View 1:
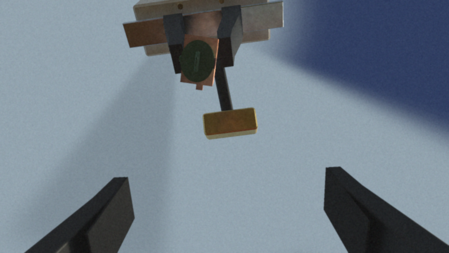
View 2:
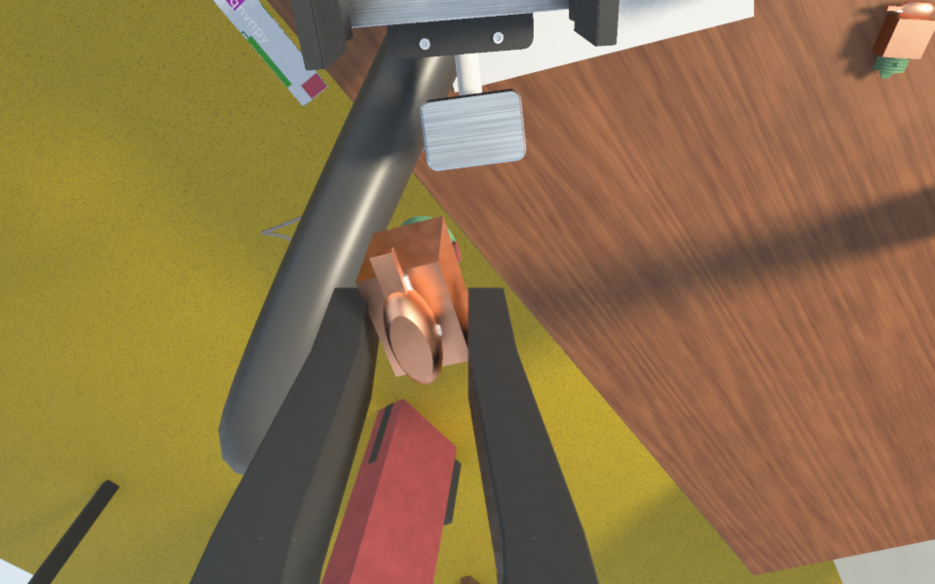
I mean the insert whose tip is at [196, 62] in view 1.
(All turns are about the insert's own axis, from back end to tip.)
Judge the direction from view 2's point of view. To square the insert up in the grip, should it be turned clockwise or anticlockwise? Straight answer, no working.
Clockwise
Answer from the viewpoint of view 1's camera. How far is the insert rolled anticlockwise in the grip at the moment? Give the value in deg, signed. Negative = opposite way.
-15
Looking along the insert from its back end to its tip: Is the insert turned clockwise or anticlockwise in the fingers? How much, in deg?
Anticlockwise, 15°
